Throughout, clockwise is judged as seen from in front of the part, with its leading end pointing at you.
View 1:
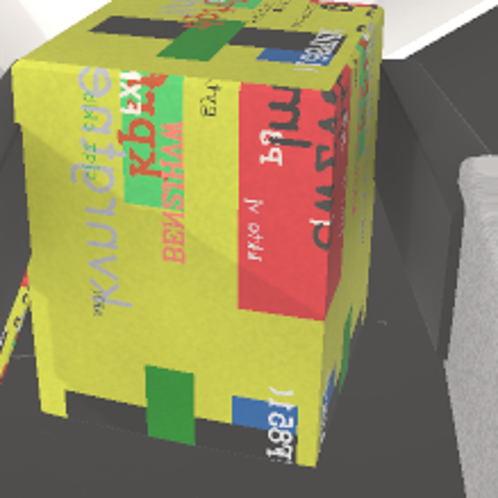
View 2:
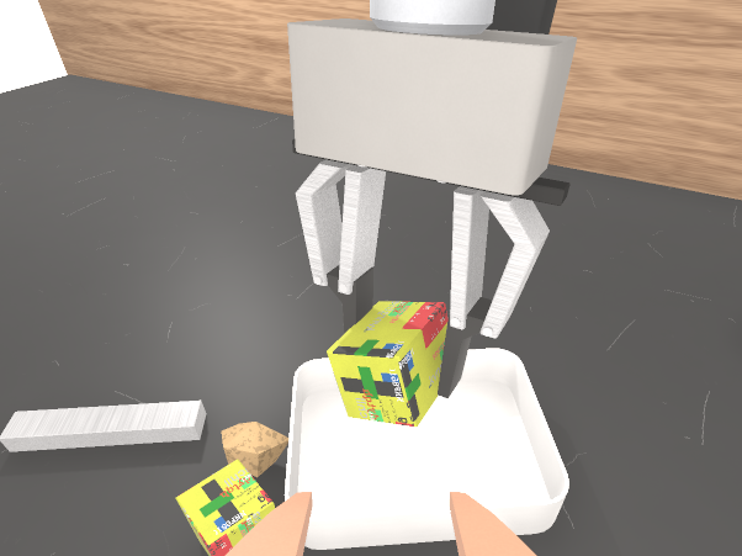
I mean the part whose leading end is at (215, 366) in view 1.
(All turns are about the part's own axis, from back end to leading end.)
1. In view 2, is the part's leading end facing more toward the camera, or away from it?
Toward

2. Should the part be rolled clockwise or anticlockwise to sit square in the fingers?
Clockwise
